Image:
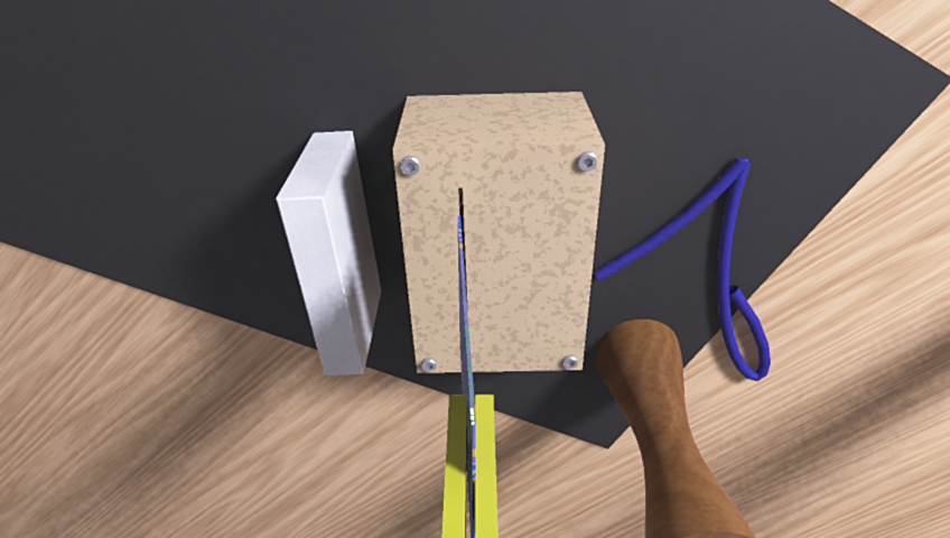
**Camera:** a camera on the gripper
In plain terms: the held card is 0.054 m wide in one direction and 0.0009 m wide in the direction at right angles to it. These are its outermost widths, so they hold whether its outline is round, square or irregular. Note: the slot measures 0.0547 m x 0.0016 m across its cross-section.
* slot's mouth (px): [463, 253]
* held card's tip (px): [460, 284]
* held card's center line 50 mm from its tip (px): [466, 390]
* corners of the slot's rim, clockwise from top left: [458, 189], [462, 189], [467, 310], [463, 310]
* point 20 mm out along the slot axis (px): [462, 285]
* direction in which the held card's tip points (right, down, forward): [-0.06, -0.56, 0.83]
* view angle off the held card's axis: 36 degrees
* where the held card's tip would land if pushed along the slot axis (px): [461, 251]
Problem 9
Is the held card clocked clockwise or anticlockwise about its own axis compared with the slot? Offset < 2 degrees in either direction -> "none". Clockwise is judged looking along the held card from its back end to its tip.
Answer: none
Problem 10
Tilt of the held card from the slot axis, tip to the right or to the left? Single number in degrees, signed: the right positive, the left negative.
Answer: -3
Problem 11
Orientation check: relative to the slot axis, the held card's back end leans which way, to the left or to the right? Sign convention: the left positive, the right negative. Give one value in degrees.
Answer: -3
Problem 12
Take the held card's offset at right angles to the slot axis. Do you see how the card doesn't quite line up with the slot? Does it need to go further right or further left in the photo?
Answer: It needs to go further right.
